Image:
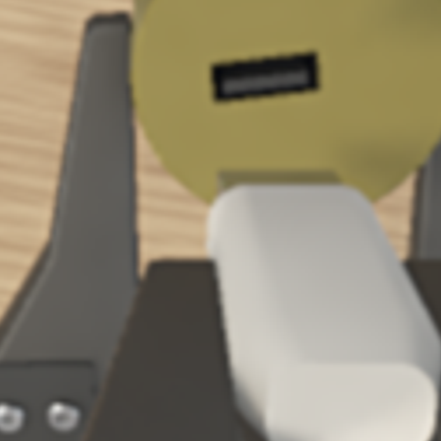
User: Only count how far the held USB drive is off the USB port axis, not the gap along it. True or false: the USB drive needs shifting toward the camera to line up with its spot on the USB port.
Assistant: True

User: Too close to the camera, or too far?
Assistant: Too far.

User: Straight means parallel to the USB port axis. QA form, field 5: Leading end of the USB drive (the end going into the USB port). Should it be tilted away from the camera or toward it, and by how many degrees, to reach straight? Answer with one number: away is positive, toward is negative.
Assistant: -4.0°

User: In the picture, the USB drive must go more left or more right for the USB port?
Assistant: More right

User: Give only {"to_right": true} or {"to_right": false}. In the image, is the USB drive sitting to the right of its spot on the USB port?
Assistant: {"to_right": false}

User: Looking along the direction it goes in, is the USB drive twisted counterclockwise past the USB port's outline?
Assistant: No.

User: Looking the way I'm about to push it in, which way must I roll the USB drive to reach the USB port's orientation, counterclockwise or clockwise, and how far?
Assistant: Counterclockwise, 7.8°.

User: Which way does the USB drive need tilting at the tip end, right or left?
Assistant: Right

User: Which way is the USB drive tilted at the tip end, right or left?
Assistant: Left

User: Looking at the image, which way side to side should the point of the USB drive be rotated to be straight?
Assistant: Right
